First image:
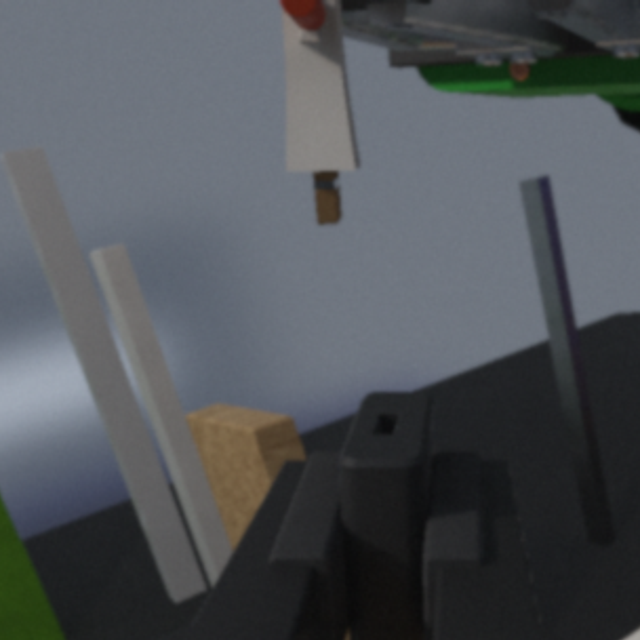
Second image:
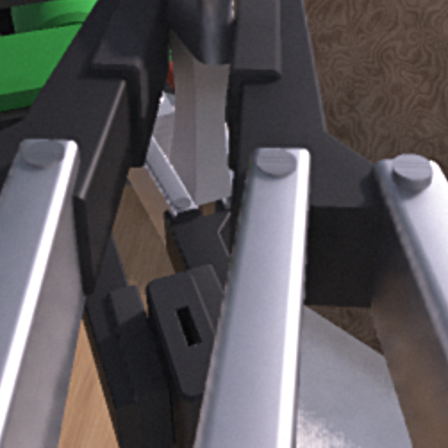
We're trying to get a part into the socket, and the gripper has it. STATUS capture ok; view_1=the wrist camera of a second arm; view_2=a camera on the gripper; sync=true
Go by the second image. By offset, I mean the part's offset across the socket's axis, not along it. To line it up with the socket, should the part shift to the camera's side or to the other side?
the camera's side

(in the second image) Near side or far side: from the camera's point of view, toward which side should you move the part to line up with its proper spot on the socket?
Near side

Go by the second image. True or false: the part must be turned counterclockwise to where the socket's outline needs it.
False

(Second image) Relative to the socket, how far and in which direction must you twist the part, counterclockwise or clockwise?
Twist it 4.4° clockwise.

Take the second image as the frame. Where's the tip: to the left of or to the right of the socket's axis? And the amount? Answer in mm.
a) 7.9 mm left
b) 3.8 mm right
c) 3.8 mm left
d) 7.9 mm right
b

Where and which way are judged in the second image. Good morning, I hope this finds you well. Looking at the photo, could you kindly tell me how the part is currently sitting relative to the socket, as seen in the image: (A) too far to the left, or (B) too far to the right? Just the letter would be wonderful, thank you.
B

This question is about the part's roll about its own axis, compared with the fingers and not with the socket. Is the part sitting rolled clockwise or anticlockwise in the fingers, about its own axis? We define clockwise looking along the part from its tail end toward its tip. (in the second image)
anticlockwise

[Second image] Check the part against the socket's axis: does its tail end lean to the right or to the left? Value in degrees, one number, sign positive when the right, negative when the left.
1.4
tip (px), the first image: (330, 221)
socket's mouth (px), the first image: (386, 422)
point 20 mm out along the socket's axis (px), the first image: (381, 276)
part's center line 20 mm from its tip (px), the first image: (314, 33)
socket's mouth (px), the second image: (187, 325)
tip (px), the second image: (200, 200)
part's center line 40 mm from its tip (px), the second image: (198, 22)
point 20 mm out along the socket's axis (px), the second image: (183, 253)
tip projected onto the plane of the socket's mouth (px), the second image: (204, 298)
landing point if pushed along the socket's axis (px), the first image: (343, 435)
